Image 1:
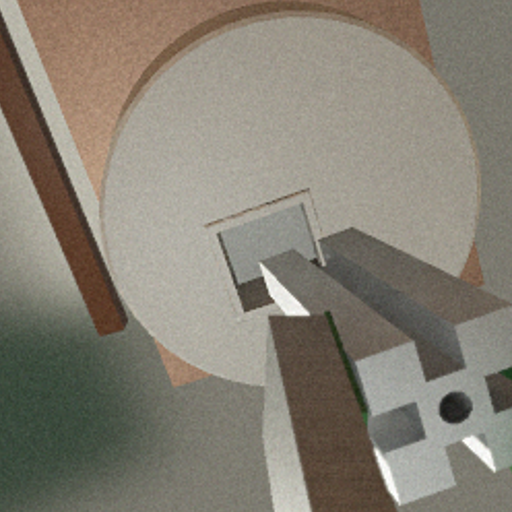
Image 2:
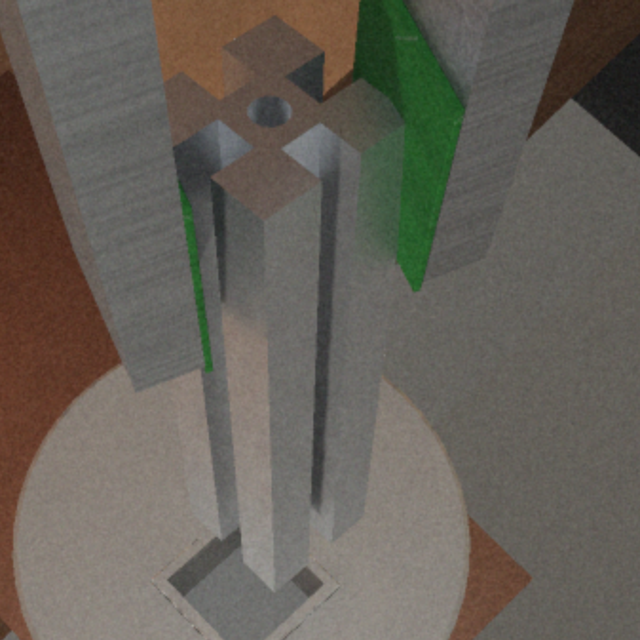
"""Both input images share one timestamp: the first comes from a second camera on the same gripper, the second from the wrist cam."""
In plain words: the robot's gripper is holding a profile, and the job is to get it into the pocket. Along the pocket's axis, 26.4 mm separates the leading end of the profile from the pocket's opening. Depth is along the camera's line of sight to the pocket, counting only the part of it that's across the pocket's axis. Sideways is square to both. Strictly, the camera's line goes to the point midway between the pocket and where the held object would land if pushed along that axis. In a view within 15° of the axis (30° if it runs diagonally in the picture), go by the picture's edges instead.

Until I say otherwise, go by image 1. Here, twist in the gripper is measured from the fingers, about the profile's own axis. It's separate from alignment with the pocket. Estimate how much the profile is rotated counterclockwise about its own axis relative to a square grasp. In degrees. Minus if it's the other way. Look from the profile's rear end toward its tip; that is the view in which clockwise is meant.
19.8

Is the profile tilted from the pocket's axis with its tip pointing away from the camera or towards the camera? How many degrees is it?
Away, 8.3°

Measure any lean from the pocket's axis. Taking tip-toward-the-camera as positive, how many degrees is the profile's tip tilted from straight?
-8.3 degrees

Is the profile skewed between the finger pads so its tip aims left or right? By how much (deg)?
Left, 3.7°

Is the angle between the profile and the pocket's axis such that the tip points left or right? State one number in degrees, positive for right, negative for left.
-6.4

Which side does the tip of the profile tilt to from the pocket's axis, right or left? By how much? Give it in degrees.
Left, 6.4°

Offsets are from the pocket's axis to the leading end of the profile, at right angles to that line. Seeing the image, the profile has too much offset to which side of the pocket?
The right

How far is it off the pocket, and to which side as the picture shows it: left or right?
7.3 mm to the right

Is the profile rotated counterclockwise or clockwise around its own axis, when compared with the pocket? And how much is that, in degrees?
Clockwise, 0.4°
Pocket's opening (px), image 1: (273,259)
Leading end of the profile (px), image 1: (320,290)
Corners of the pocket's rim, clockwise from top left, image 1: (216,233), (303,202), (328,284), (244,313)
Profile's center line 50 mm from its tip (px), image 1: (385,346)
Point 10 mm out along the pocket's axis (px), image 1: (277,273)
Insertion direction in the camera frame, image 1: [-0.01, -0.45, 0.89]
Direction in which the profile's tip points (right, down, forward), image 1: [-0.06, -0.29, 0.96]
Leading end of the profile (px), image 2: (277,513)
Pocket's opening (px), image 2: (245,581)
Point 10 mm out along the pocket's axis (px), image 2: (245,567)
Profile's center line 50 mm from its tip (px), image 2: (273,322)
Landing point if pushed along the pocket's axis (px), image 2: (275,557)
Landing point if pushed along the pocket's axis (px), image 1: (303,250)

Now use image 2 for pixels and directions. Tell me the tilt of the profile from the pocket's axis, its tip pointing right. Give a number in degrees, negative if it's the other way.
1.6

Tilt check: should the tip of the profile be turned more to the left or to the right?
left
